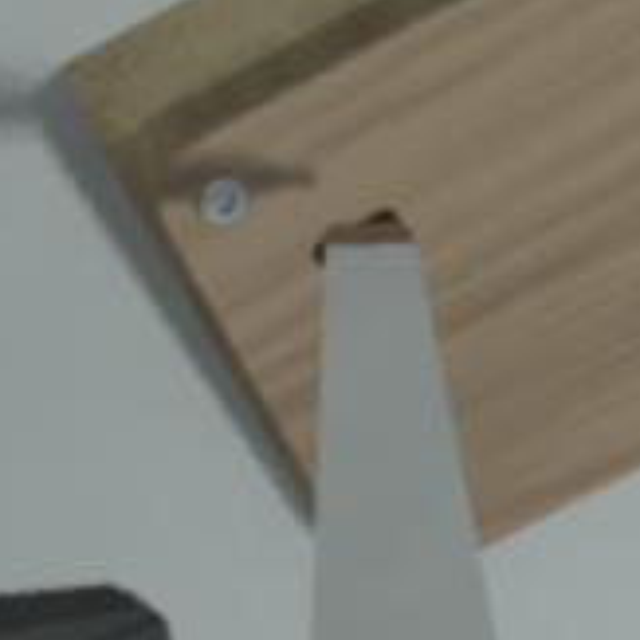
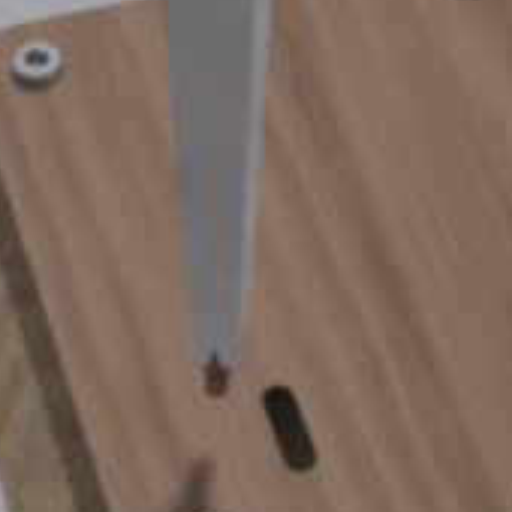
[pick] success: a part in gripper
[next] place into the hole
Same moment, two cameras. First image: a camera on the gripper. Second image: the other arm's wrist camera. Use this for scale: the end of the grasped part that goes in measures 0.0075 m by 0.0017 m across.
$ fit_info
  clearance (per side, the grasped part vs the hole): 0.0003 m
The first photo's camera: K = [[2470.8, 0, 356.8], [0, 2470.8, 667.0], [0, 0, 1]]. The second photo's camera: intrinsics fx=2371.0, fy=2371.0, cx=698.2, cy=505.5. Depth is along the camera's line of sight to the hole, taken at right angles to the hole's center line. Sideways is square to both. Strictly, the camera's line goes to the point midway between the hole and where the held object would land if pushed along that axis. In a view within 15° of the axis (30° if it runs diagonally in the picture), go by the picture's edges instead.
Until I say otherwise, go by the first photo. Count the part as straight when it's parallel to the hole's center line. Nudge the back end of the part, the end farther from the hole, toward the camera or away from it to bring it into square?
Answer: Toward the camera

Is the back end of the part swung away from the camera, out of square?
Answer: Yes

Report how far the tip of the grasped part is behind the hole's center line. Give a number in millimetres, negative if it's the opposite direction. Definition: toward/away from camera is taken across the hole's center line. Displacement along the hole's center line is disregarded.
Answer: -4.3

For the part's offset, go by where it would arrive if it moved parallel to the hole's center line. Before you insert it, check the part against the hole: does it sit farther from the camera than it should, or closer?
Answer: Closer

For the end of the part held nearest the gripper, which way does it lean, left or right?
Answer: left

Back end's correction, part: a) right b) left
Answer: a

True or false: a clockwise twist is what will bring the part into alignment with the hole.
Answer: False

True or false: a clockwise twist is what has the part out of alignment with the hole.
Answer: True
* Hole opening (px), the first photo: (356, 237)
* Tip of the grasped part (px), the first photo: (368, 231)
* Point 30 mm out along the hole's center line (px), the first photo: (422, 383)
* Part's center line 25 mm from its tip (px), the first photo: (380, 385)
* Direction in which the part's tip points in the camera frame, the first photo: [-0.03, -0.61, 0.79]
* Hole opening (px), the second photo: (289, 427)
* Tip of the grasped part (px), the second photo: (222, 354)
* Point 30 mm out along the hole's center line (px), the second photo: (269, 171)
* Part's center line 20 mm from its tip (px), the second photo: (222, 213)
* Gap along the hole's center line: 9.5 mm
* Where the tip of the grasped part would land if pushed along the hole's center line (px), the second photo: (230, 427)
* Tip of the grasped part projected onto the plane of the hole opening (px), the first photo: (349, 190)

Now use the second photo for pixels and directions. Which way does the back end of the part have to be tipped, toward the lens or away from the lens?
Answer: Away from the lens
